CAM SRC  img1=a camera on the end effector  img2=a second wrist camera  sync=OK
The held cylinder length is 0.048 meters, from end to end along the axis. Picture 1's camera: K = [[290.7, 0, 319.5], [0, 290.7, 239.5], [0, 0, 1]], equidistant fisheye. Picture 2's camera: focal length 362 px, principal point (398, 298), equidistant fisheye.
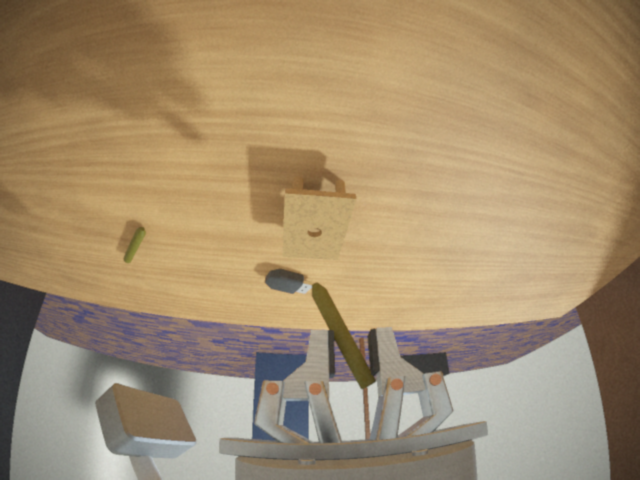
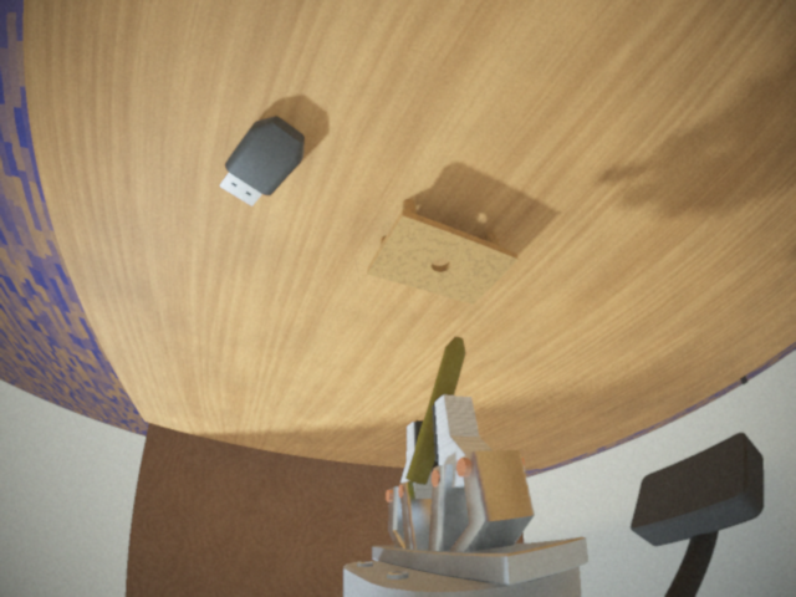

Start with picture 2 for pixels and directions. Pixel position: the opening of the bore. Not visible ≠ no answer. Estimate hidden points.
(441, 265)
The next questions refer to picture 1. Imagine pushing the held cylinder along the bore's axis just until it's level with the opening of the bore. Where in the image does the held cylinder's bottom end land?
(314, 228)
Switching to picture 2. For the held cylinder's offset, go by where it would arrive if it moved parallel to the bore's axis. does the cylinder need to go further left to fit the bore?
yes
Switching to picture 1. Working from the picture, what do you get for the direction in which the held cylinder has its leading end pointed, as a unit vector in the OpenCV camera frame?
[-0.45, -0.81, 0.39]
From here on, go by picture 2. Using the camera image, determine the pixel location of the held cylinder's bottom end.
(458, 337)
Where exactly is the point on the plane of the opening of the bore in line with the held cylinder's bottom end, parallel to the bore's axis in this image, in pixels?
(449, 267)
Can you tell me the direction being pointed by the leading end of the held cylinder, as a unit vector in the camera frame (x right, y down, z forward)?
[0.29, -0.92, 0.25]
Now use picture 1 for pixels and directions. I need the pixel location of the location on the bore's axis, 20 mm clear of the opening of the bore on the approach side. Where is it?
(314, 267)
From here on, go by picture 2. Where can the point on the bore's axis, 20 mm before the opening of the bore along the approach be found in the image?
(446, 309)
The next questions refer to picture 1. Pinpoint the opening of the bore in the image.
(314, 232)
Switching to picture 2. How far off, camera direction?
2 mm too far from the camera.
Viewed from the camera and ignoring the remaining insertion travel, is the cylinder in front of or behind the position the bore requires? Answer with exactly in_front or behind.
behind
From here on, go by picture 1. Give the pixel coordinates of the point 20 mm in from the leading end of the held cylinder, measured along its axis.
(336, 325)
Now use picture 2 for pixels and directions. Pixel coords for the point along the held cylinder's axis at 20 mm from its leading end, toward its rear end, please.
(442, 397)
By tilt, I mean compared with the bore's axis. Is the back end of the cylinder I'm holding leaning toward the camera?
No.
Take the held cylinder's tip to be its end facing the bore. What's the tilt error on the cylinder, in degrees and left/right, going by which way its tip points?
22° right
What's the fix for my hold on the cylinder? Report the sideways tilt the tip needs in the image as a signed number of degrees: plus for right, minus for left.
-22°
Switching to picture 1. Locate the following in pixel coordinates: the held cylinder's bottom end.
(314, 283)
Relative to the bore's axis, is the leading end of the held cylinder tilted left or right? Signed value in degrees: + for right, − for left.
-26
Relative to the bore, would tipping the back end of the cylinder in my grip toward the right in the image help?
No
